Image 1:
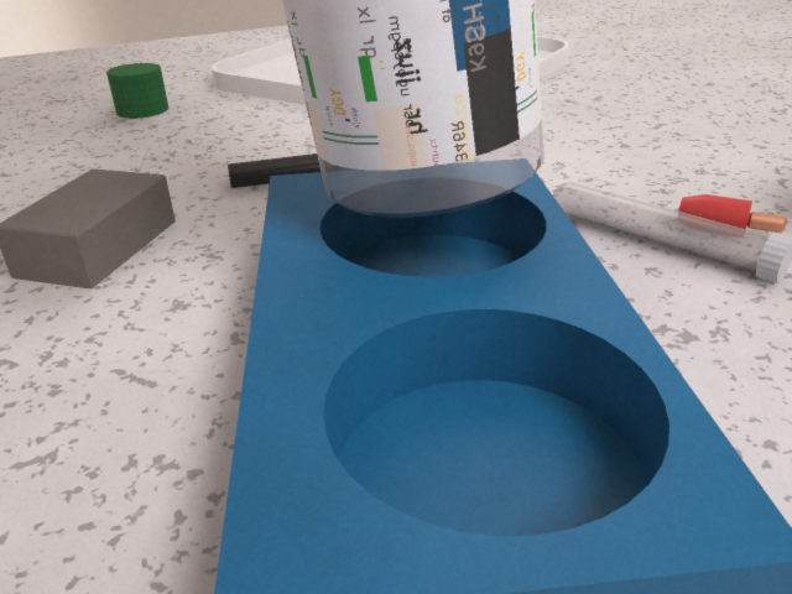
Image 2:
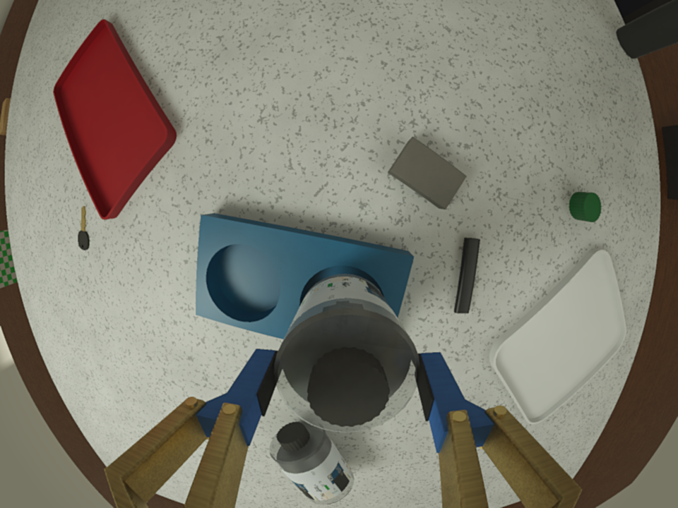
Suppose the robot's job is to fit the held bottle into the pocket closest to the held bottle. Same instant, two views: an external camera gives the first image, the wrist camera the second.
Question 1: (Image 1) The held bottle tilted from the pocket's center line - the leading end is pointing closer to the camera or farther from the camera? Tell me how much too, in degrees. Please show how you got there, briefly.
If it were straight, the held bottle would be seen about 68° from end-on
It's seen about 69° from end-on
Its rear end leans 69 - 68 = 1° farther from the camera, so its leading end points closer to the camera
=> 1° closer
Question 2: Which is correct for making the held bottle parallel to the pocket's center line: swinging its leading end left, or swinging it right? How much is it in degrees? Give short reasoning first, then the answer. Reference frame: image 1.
Leading end at (433, 173)
30 mm back along its center line: (417, 63)
If it were straight, that would be at (432, 62)
The difference has a component of 15.2 px left
At about 3.9 px/mm, that's 15.2 / 3.9 = 3.9 mm
Its rear end leans asin(3.9 / 30) = 7° that way, so its leading end points right
=> 7° left
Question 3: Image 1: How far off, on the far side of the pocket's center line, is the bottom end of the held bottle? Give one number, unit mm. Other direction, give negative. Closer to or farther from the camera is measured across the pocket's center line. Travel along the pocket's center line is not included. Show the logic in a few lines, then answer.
Image 1: leading end at (433, 173), pocket at (432, 220)
Image 2: leading end at (344, 316), pocket at (342, 307)
Let g be the gap along the axis, d the offset away from image 1's camera, and s the offset to the right in image 1
s ≈ 0.5 mm
In image 1 it looks 13.2 mm out along the axis: 0.9 g + 0.43 d = 13.2
In image 2 it looks 2.2 mm across the axis (right is positive): 0.98 d - 0.21 s = 2.2
Solving: g = 13.5 mm, d = 2.4 mm
=> +2.4
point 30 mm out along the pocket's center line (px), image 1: (431, 117)
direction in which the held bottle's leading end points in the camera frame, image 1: [0.16, 0.85, 0.50]
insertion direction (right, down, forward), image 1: [0.03, 0.85, 0.52]
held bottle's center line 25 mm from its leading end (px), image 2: (344, 328)
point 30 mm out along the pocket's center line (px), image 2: (339, 324)
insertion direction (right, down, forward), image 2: [0.07, -0.20, 0.98]
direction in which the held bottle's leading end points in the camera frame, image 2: [0.01, -0.09, 1.00]
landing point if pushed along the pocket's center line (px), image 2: (344, 308)
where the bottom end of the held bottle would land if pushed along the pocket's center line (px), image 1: (433, 217)
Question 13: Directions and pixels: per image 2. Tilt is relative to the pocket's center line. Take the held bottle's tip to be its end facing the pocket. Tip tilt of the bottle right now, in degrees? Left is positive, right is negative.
+3°
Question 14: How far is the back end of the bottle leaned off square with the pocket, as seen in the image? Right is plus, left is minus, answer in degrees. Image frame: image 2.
3°
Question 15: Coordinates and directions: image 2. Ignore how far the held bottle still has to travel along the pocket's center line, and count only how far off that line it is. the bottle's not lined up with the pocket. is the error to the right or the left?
to the right
